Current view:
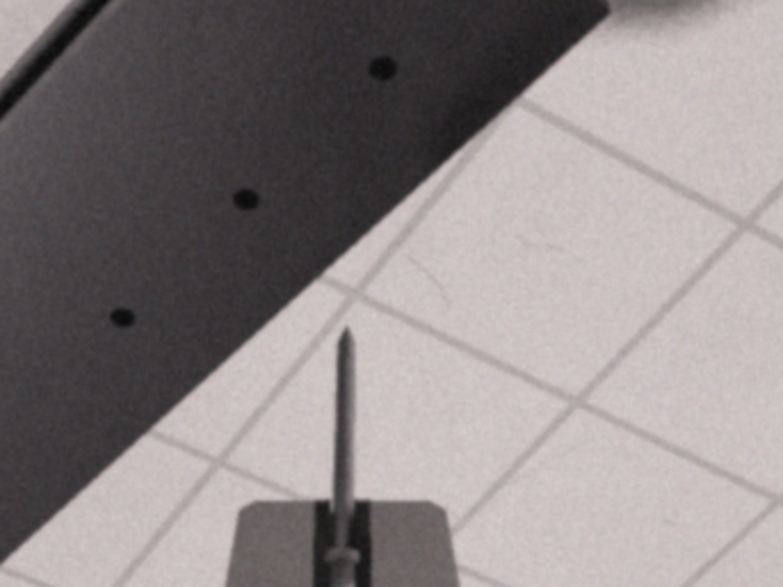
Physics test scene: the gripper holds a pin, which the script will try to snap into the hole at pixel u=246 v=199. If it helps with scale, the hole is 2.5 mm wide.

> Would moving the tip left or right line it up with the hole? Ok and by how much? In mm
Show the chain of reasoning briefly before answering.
Tip at (346, 325), hole at (246, 199)
Gap along the axis ≈ 6.3 mm
Pushed straight in, it lands at (346, 282)
Its miss has a component of 102.6 px right
Scale that way ≈ 10.82 px/mm
Offset = 102.6 / 10.82 = 9.5 mm
=> left, 9.5 mm

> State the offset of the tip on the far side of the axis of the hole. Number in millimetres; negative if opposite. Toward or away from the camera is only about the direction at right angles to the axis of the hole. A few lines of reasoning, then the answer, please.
Tip at (346, 325), hole at (246, 199)
Gap along the axis ≈ 6.3 mm
Pushed straight in, it lands at (346, 282)
Its miss has a component of 79.7 px away from the camera
Scale that way ≈ 8.57 px/mm
Offset = 79.7 / 8.57 = 9.3 mm
=> 9.3

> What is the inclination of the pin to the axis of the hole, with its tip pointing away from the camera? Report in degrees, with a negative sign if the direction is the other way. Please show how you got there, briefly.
If it were straight, the pin would be seen about 40° from end-on
It's seen about 39° from end-on
Its back end leans 40 - 39 = 1° toward the camera, so its tip points away from the camera
=> 1
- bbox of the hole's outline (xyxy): [232, 188, 260, 210]
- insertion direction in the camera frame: [0.00, -0.60, 0.80]
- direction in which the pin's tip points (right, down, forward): [0.02, -0.58, 0.81]
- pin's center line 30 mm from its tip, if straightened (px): (348, 574)
